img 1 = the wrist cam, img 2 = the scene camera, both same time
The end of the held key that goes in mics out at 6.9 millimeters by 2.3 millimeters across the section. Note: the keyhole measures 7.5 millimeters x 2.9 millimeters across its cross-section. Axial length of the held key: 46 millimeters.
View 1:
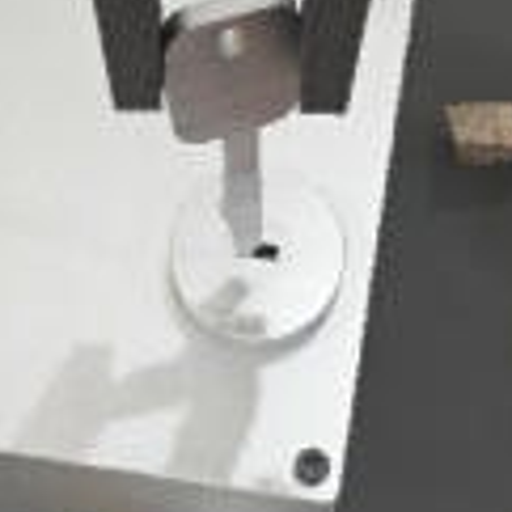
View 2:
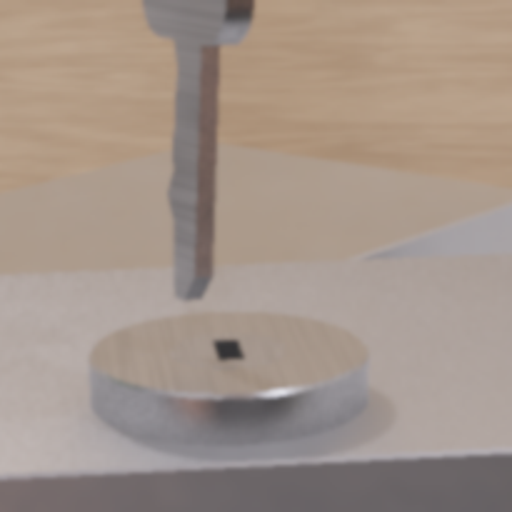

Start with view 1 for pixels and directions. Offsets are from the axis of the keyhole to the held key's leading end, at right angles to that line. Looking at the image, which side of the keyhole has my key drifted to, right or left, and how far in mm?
Left, 2.6 mm
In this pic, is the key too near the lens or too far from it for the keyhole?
Too near
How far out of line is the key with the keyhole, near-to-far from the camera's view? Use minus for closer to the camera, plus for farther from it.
-3.9 mm
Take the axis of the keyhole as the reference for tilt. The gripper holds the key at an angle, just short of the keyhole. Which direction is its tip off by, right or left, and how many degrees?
Right, 3 degrees
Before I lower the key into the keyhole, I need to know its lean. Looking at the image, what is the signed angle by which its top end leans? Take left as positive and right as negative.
3°
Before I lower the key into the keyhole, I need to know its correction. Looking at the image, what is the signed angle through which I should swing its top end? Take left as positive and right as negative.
-3°
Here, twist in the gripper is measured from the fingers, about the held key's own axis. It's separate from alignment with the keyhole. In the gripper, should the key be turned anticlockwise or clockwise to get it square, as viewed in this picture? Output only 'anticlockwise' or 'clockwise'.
clockwise
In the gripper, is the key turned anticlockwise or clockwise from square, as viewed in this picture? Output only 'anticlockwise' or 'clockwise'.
anticlockwise
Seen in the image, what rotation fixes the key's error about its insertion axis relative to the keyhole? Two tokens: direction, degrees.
clockwise 23
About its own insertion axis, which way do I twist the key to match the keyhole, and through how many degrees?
Clockwise, through 23 degrees.
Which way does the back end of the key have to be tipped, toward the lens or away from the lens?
Toward the lens
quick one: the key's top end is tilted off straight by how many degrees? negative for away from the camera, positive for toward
-4°
